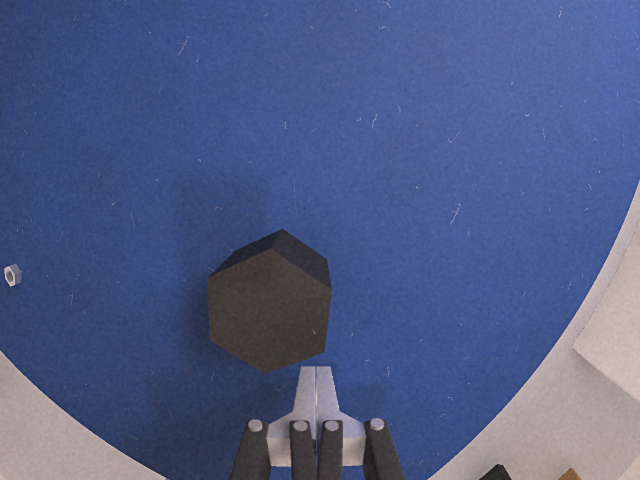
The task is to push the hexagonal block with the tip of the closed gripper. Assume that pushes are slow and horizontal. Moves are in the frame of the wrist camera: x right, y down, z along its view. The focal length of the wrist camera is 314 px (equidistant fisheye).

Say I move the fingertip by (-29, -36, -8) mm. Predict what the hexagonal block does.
It slides, and turns clockwise by about 40° (seen from above).

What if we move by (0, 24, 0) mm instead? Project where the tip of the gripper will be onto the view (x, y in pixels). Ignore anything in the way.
(315, 424)

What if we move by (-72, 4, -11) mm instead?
(160, 386)

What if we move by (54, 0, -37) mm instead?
(461, 412)

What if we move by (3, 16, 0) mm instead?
(322, 410)

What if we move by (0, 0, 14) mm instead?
(315, 369)
